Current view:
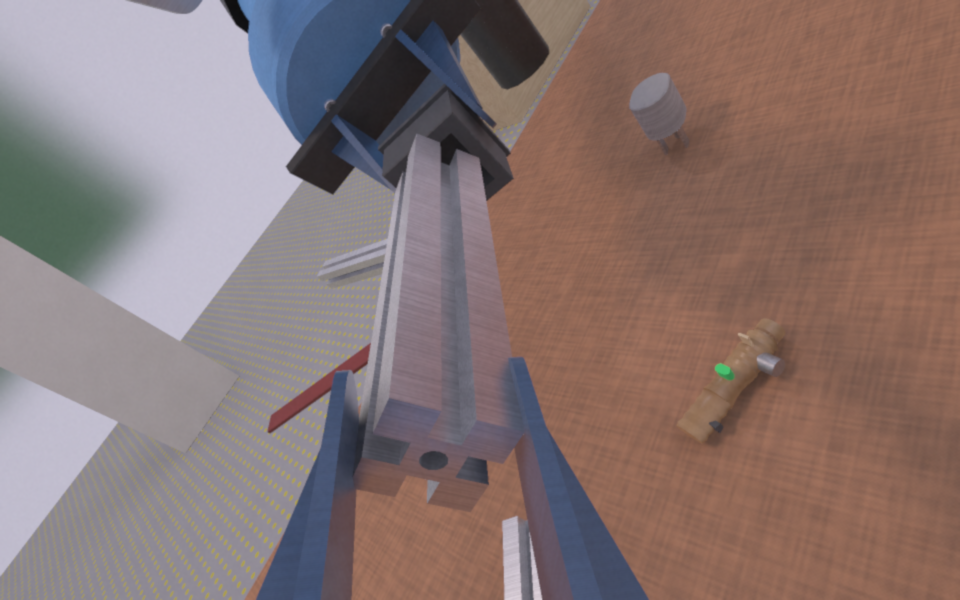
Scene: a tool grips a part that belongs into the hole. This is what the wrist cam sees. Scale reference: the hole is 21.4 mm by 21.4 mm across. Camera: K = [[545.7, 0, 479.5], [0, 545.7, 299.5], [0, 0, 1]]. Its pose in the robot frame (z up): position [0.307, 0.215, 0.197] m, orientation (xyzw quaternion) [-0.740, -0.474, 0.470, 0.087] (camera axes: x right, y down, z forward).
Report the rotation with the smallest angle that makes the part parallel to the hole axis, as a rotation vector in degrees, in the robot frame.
[0, 4, 0]
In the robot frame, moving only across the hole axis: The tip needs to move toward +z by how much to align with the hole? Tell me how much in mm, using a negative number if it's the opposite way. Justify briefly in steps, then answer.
Move to the right ≈ 3.9 mm, along [0.00, 0.83, -0.56]
Move further from the camera ≈ 5.2 mm, along [0.01, -0.56, -0.83]
z: 3.9 × -0.56 + 5.2 × -0.83 = -6.5 mm
Answer: -6.5
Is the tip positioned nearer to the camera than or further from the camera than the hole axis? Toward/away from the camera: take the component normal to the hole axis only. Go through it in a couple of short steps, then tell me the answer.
Tip at (436, 175), hole at (449, 177)
Gap along the axis ≈ 8.3 mm
Pushed straight in, it lands at (435, 164)
Its miss has a component of 15.1 px nearer to the camera
Scale that way ≈ 2.89 px/mm
Offset = 15.1 / 2.89 = 5.2 mm
Answer: nearer
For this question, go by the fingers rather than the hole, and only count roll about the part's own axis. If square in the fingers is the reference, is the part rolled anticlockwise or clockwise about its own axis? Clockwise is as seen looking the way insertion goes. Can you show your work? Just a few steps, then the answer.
Across its tip, its midline runs from (405, 163) to (466, 186)
Square in the fingers, that would run from (403, 176) to (469, 174)
So it's rolled about 23° clockwise
Answer: clockwise
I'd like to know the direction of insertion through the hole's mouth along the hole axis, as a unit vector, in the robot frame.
[-1.00, 0.00, -0.01]
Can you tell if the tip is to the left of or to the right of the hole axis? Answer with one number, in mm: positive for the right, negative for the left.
-3.9
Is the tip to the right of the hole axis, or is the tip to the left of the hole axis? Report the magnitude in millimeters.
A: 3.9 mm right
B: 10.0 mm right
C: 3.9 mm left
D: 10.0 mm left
C
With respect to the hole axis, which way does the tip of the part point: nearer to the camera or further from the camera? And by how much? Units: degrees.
further, 3 deg
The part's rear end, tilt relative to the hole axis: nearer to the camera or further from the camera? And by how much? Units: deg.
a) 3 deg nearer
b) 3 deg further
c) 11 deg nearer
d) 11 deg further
a
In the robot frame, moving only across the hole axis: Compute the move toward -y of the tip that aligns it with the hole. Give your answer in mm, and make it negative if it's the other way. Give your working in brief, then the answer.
Move to the right ≈ 3.9 mm, along [0.00, 0.83, -0.56]
Move further from the camera ≈ 5.2 mm, along [0.01, -0.56, -0.83]
y: 3.9 × 0.83 + 5.2 × -0.56 = 0.3 mm
Answer: -0.3
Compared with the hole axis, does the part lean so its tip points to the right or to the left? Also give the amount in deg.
right, 2 deg
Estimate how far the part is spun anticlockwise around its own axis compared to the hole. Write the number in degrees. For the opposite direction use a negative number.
26
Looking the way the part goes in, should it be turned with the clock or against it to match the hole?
With it
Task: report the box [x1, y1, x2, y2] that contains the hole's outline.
[402, 132, 494, 218]
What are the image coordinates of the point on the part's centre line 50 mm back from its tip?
(435, 258)
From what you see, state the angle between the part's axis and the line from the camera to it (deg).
22 deg
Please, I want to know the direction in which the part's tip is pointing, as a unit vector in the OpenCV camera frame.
[-0.06, -0.57, 0.82]
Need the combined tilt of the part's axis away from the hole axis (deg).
4 deg
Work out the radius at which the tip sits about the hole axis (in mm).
6.5 mm
